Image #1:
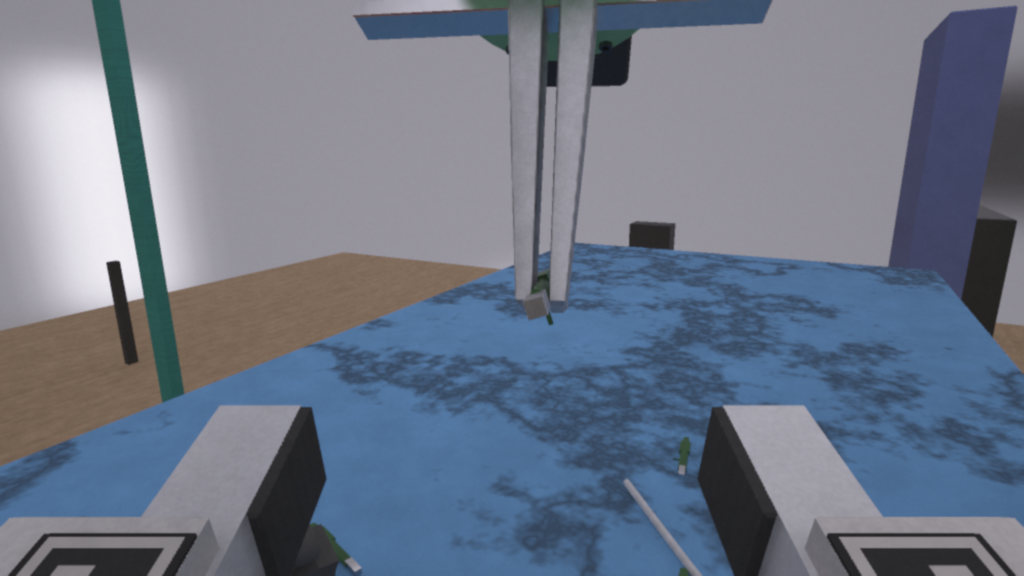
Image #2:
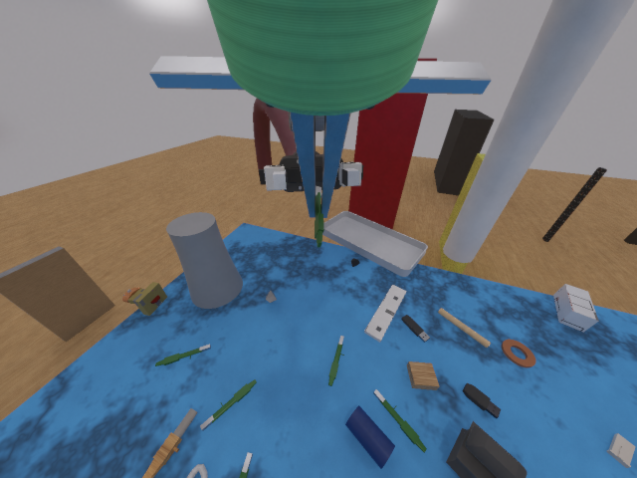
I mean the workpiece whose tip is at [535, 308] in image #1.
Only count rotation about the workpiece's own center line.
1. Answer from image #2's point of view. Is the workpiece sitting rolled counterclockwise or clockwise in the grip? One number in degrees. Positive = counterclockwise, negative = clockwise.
-18

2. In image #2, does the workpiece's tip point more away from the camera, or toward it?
Away

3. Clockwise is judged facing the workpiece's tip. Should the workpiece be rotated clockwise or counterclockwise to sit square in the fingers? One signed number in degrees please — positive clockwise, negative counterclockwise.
18

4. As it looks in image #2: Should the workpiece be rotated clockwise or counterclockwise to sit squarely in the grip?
Counterclockwise

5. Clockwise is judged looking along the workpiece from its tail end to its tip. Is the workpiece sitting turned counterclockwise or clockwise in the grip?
Clockwise
